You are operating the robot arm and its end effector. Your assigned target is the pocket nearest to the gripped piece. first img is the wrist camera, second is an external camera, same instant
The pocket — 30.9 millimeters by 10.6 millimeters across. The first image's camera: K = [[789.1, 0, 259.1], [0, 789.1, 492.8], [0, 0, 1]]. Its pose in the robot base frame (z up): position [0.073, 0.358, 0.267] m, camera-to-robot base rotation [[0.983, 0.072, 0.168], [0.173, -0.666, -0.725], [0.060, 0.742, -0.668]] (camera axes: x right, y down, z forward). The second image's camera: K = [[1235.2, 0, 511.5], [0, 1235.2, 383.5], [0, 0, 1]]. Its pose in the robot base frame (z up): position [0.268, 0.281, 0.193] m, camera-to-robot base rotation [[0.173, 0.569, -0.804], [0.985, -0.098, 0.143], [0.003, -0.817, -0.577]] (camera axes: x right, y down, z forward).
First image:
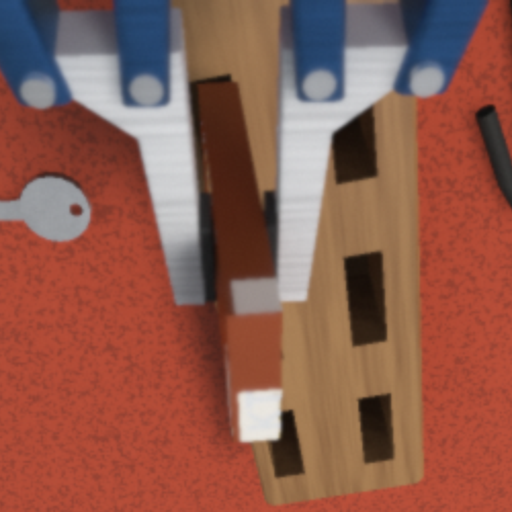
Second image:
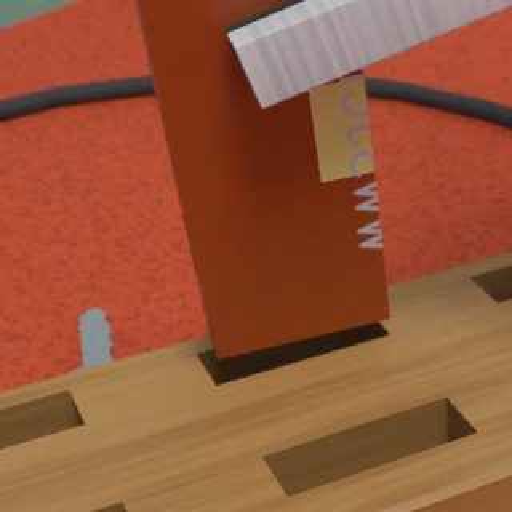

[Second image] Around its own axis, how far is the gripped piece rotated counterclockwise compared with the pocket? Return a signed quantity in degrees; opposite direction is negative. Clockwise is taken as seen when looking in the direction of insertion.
-8.9

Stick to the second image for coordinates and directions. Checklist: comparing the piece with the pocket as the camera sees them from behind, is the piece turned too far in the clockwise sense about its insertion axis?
Yes

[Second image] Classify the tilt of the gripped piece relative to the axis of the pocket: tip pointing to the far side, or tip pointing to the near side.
Far side

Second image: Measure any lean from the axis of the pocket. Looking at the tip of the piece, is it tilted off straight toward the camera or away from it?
Away

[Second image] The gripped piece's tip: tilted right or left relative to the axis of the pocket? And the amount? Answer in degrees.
Right, 2.3°
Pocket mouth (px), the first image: (221, 145)
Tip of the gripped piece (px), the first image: (220, 146)
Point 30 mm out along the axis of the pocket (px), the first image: (225, 207)
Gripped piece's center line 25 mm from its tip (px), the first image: (229, 203)
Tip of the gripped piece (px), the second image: (299, 324)
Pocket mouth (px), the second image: (294, 344)
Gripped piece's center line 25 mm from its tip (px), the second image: (278, 194)
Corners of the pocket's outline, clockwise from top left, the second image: (195, 354), (365, 306), (390, 334), (216, 386)
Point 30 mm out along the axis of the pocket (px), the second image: (275, 183)
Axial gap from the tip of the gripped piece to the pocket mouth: 4 mm
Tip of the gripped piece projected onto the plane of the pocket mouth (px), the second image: (301, 342)
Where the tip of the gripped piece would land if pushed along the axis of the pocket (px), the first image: (220, 139)
